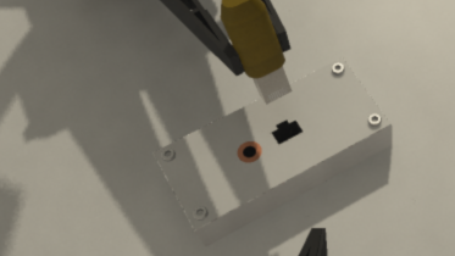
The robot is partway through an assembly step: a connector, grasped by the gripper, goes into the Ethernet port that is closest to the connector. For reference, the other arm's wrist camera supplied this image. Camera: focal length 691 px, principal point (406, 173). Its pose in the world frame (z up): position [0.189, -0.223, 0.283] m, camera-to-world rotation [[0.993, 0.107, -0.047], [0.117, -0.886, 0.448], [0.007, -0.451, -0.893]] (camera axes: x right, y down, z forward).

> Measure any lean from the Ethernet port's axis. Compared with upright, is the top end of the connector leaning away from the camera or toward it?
away

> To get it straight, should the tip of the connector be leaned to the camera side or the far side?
Lean it 17° to the far side.

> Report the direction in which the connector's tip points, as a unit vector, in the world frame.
[0.19, -0.23, -0.95]

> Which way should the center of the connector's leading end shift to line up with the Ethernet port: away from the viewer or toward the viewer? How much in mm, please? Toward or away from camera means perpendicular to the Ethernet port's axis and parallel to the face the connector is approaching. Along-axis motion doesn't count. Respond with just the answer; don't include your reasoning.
0 mm

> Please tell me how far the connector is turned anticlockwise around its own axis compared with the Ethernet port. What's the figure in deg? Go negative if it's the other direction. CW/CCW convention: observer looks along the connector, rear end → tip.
1

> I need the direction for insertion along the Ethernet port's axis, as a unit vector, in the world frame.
[0.00, 0.00, -1.00]

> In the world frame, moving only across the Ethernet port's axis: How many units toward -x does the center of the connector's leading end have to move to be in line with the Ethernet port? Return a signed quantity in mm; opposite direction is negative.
0

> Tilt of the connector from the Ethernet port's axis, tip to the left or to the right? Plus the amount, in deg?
right, 5 degrees

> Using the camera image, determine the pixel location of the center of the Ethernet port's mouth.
(287, 132)

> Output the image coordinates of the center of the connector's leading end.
(276, 94)

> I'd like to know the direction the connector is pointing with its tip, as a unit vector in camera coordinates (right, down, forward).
[0.16, 0.65, 0.74]

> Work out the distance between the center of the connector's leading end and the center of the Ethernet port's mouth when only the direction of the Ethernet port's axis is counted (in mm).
30 mm

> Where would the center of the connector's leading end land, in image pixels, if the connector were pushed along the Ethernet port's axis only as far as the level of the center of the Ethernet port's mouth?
(287, 132)
